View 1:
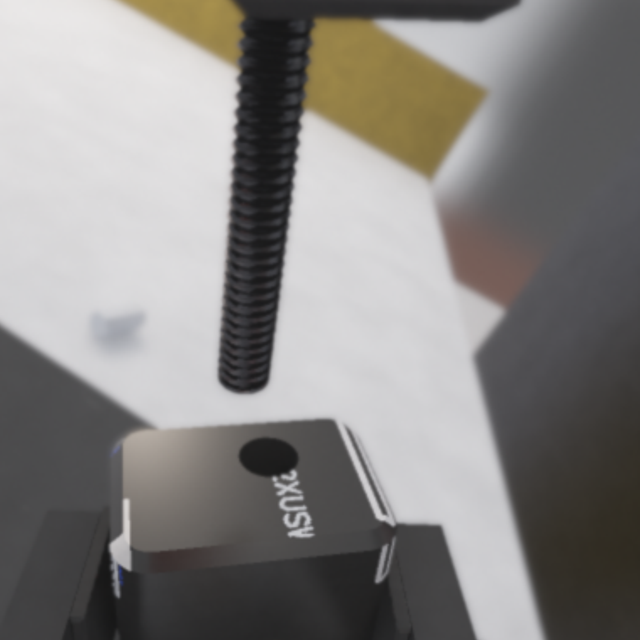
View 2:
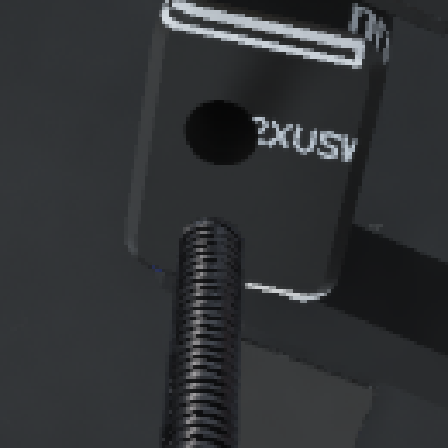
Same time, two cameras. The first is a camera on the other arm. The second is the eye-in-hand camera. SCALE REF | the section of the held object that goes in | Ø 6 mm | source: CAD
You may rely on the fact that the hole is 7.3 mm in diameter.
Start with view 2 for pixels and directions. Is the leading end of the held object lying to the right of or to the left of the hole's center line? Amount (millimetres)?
Right, 2.2 mm

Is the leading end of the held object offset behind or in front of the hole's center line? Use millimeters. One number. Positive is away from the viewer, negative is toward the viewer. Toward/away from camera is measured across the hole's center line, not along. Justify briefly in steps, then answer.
View 2: tip at (211, 242), hole at (221, 133)
View 1: tip at (243, 378), hole at (268, 456)
Let g be the gap along the axis, d the offset away from view 2's camera, and s the offset to the right in view 2
s ≈ 2.2 mm
In view 2 it looks 9.7 mm out along the axis: 0.5 g + 0.87 d - 0.01 s = 9.7
In view 1 it looks 8.1 mm out along the axis: 0.75 g - 0.08 d - 0.65 s = 8.1
Solving: g = 13.1 mm, d = 3.6 mm
So: +3.6
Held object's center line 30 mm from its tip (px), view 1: (269, 102)
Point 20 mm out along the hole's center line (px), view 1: (279, 312)
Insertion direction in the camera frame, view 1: [-0.06, 0.84, 0.54]
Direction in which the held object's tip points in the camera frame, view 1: [-0.09, 0.76, 0.64]
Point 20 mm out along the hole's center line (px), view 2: (184, 244)
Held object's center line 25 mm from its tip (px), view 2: (200, 425)
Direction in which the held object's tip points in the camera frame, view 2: [-0.03, -0.49, 0.87]
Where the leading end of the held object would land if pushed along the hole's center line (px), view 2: (233, 170)
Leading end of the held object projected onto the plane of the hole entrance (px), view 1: (238, 469)
